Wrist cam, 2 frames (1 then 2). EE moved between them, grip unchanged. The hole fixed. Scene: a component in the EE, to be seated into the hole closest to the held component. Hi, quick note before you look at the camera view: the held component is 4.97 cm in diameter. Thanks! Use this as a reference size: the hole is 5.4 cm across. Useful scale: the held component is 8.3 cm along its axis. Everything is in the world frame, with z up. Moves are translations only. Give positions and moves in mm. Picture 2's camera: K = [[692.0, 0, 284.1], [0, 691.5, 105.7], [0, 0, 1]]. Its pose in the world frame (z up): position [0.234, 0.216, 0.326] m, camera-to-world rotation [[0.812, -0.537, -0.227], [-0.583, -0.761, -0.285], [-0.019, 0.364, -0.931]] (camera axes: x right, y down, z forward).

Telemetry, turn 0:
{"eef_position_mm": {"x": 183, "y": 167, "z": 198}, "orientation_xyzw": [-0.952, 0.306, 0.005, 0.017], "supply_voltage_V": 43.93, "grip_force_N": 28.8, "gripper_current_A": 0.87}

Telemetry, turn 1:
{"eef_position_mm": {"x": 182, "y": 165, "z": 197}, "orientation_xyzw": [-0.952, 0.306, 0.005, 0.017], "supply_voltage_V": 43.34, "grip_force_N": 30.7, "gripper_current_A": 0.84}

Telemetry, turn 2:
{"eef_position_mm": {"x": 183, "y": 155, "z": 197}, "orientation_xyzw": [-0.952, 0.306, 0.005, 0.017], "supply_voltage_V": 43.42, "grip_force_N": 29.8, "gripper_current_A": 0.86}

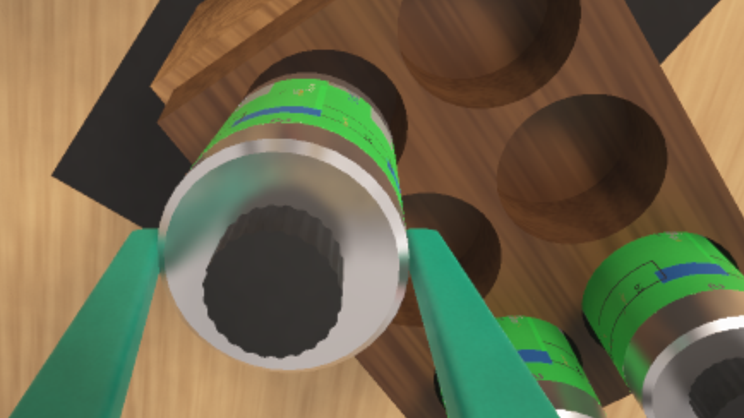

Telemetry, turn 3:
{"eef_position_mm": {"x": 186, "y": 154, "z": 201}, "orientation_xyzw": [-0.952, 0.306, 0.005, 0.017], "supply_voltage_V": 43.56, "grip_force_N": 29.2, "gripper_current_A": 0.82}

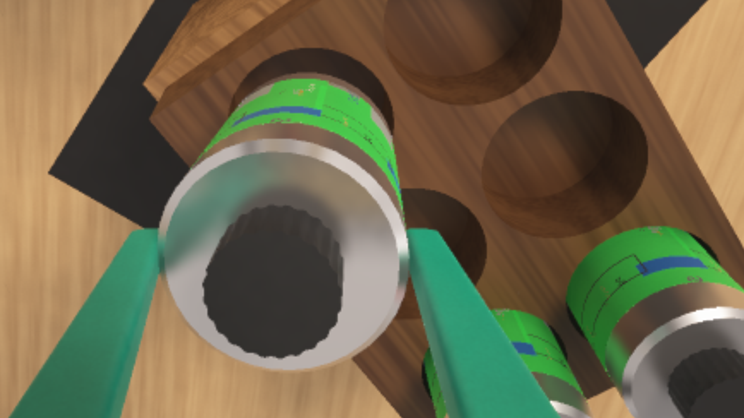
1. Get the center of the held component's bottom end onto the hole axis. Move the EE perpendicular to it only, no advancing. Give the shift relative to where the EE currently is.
{"x": 0, "y": -2, "z": 0}
